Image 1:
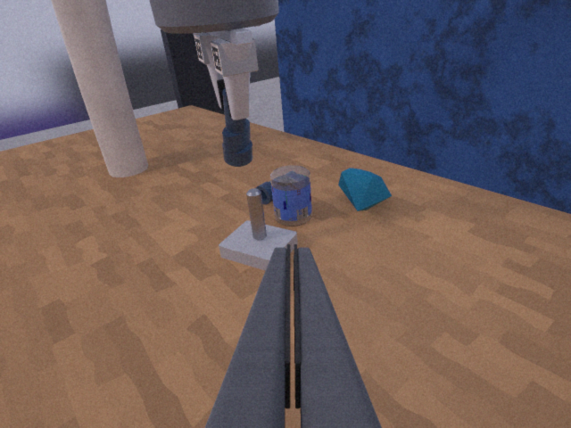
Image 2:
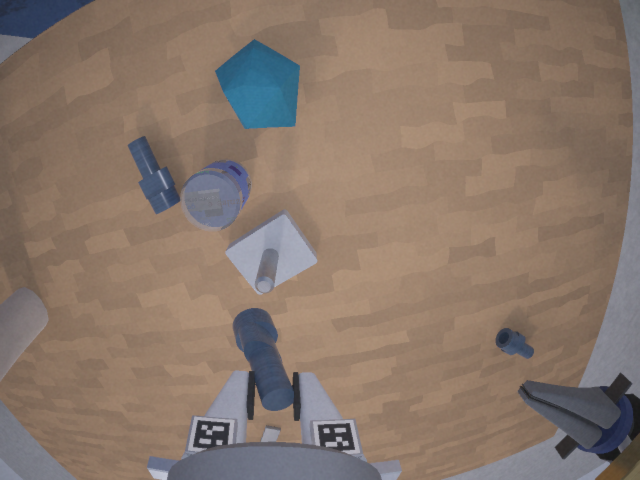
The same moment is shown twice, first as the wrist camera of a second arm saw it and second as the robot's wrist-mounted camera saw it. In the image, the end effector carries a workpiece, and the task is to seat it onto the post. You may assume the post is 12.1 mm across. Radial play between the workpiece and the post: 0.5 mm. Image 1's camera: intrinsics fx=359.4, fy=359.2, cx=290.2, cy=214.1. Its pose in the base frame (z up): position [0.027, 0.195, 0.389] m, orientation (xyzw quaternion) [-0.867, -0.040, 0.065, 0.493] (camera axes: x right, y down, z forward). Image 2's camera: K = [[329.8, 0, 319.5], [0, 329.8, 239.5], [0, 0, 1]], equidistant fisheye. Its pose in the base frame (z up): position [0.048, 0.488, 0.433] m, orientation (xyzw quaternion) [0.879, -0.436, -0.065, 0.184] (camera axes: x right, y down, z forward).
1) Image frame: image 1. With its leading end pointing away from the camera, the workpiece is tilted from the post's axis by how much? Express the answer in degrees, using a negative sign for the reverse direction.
18

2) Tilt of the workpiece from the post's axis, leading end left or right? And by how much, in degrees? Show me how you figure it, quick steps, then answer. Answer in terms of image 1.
Leading end at (238,157)
30 mm back along its center line: (236,123)
If it were straight, that would be at (232,118)
The difference has a component of 3.2 px right
At about 1.41 px/mm, that's 3.2 / 1.41 = 2.3 mm
Its rear end leans asin(2.3 / 30) = 4° that way, so its leading end points left
=> left, 4°

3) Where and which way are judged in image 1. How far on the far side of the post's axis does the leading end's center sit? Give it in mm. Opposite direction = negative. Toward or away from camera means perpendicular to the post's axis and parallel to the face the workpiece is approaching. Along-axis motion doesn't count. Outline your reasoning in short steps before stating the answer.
Image 1: leading end at (238,157), post at (253,190)
Image 2: leading end at (252,324), post at (264,286)
Let g be the gap along the axis, d the offset away from image 1's camera, and s the offset to the right in image 1
s ≈ -7.9 mm
In image 1 it looks 26.4 mm out along the axis: 0.9 g + 0.44 d + 0.01 s = 26.4
In image 2 it looks -2.3 mm across the axis (right is positive): -0.99 d + 0.11 s = -2.3
Solving: g = 28.7 mm, d = 1.4 mm
=> 1.4

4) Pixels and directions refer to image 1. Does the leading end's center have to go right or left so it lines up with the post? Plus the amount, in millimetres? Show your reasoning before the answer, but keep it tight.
Leading end at (238,157), post at (253,190)
Gap along the axis ≈ 28.7 mm
Pushed straight on, it lands at (243,191)
Its miss has a component of 9.9 px left
Scale that way ≈ 1.25 px/mm
Offset = 9.9 / 1.25 = 7.9 mm
=> right, 7.9 mm

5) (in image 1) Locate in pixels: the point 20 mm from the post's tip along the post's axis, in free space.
(250,167)

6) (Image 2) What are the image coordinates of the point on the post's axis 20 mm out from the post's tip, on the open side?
(260,305)

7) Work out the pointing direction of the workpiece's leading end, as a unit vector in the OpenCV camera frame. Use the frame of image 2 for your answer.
[-0.36, -0.39, 0.85]

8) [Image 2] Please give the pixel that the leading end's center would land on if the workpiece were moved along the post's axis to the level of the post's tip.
(258,296)
